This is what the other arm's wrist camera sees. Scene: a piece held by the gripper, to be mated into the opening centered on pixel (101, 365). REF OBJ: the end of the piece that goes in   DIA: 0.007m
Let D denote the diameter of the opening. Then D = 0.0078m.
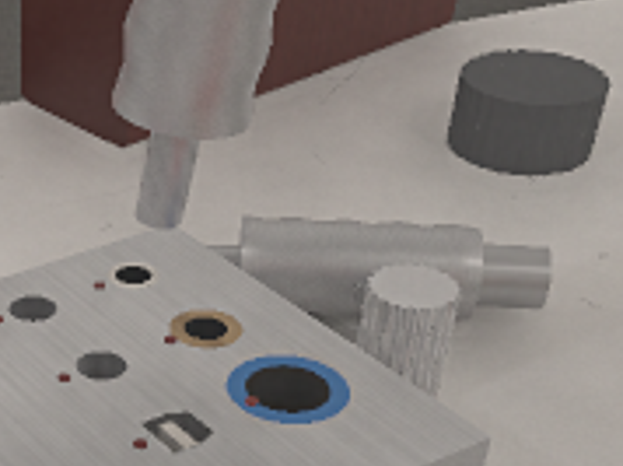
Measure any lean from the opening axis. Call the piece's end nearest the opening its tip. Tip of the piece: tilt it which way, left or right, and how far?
7° to the right
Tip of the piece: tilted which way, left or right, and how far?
7° to the left
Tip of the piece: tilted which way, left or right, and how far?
7° to the left
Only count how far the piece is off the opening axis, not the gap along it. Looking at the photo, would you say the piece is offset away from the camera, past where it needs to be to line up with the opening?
Yes
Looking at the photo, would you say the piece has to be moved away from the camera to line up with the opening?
No
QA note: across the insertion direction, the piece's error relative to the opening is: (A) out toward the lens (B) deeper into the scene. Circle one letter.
B
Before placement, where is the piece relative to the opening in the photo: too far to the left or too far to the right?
It's too far to the right.
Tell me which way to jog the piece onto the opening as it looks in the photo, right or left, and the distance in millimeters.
Left, 7.0 millimeters
